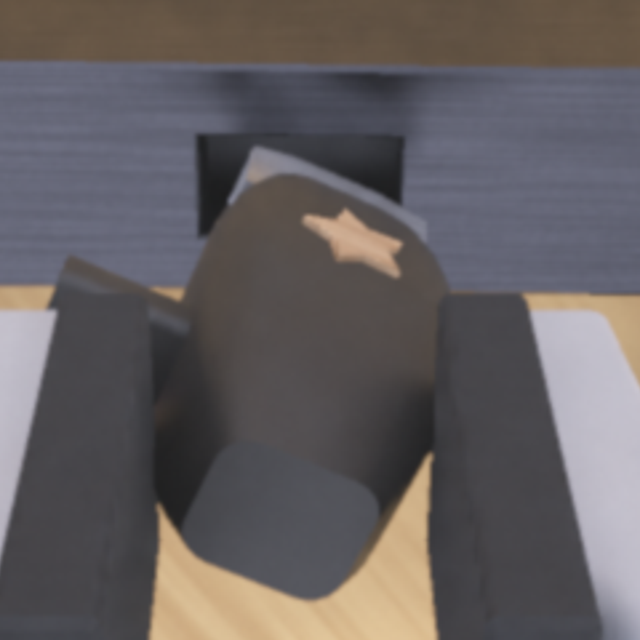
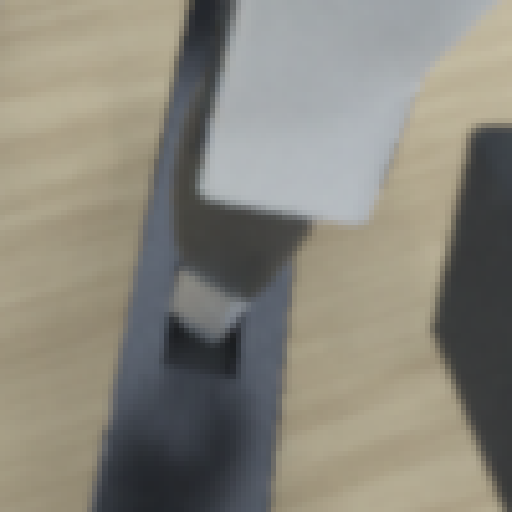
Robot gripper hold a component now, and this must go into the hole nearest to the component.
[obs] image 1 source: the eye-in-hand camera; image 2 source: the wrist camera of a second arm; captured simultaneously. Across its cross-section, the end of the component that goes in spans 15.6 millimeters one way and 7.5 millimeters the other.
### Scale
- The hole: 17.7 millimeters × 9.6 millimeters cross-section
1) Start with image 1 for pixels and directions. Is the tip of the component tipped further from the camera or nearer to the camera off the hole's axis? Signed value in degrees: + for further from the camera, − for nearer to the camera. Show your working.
If it were straight, the component would be seen about 24° from end-on
It's seen about 23° from end-on
Its rear end leans 24 - 23 = 1° nearer to the camera, so its tip points further from the camera
=> +1
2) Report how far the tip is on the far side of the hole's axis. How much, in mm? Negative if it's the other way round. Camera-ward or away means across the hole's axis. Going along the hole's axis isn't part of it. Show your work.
Image 1: tip at (327, 193), hole at (299, 188)
Image 2: tip at (215, 318), hole at (205, 318)
Let g be the gap along the axis, d the offset away from image 1's camera, and s the offset to the right in image 1
s ≈ 2.4 mm
In image 1 it looks 0.3 mm out along the axis: 0.41 g + 0.91 d - 0.02 s = 0.3
In image 2 it looks 0.3 mm out along the axis: 0.65 g - 0.04 d - 0.76 s = 0.3
Solving: g = 3.2 mm, d = -1.1 mm
=> -1.1
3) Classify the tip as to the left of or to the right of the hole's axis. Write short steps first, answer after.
Tip at (327, 193), hole at (299, 188)
Gap along the axis ≈ 3.3 mm
Pushed straight in, it lands at (327, 178)
Its miss has a component of 27.8 px to the right
Scale that way ≈ 11.38 px/mm
Offset = 27.8 / 11.38 = 2.4 mm
=> Right
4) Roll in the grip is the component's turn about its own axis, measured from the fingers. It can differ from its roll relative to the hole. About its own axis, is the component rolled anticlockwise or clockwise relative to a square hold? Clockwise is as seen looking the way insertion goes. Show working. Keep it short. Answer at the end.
Across its tip, its midline runs from (286, 175) to (367, 211)
Square in the fingers, that would run from (282, 192) to (372, 194)
So it's rolled about 24° clockwise
=> Clockwise
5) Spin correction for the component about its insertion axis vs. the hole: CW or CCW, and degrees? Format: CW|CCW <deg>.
CCW 24
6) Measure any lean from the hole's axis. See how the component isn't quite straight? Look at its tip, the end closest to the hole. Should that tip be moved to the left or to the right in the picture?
Left
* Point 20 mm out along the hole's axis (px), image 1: (291, 292)
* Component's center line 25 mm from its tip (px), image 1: (308, 325)
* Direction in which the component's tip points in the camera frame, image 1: [0.07, -0.52, 0.85]
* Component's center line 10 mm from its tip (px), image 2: (231, 266)
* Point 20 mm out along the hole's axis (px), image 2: (233, 216)
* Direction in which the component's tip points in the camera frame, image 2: [-0.11, 0.69, 0.72]
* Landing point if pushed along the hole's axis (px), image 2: (211, 334)
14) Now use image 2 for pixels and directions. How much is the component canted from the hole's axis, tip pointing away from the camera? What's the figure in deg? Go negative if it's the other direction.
-2
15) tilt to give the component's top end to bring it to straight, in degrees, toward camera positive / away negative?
+2°
